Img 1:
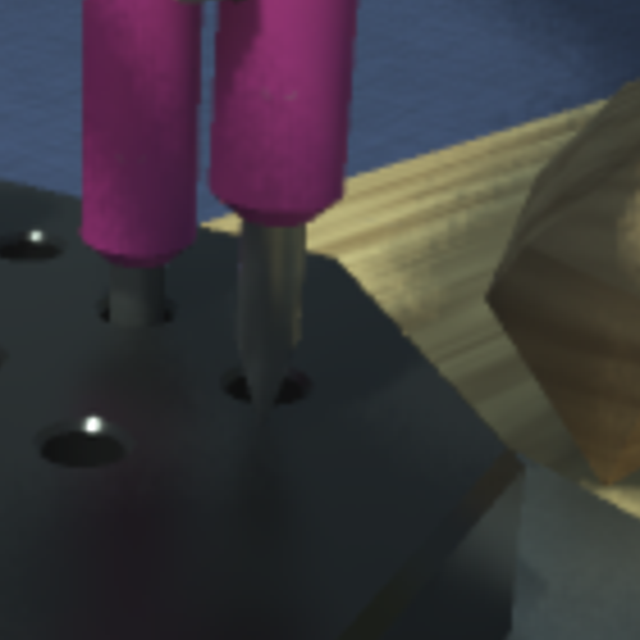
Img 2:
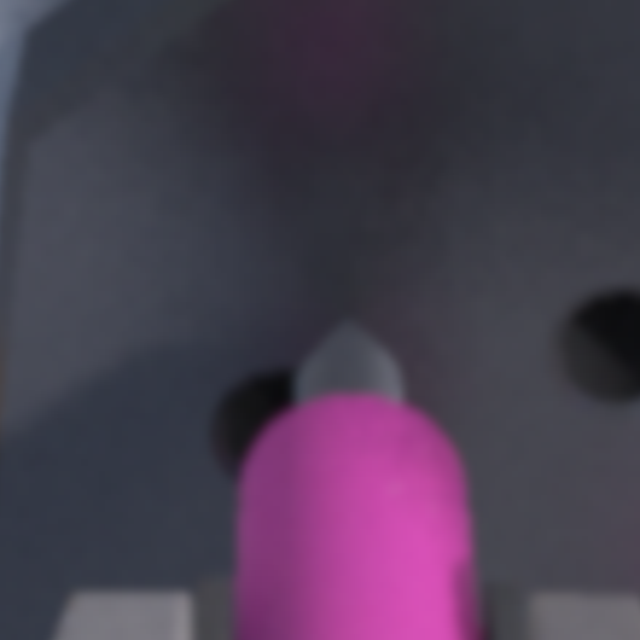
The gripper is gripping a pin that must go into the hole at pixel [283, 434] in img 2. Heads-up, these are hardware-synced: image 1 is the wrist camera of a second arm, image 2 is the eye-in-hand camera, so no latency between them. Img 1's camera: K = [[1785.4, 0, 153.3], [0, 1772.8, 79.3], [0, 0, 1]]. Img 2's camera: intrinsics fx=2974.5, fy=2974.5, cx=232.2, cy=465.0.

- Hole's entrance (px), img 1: (266, 383)
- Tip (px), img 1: (261, 421)
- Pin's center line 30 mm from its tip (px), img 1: (283, 73)
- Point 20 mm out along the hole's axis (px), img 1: (275, 165)
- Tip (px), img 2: (347, 325)
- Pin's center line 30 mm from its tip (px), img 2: (355, 589)
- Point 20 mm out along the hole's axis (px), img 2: (287, 610)
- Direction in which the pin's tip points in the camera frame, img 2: [0.02, -0.44, 0.90]
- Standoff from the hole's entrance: 0.2 mm
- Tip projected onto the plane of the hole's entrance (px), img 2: (347, 324)
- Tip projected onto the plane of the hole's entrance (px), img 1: (261, 423)
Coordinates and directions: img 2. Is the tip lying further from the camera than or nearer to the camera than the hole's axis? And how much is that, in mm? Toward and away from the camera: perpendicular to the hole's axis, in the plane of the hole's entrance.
Nearer, 6.4 mm
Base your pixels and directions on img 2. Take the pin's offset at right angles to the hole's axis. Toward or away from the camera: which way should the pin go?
Away from the camera
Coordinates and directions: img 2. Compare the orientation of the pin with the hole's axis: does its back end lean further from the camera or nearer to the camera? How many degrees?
0°
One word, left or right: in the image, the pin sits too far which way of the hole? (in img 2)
right
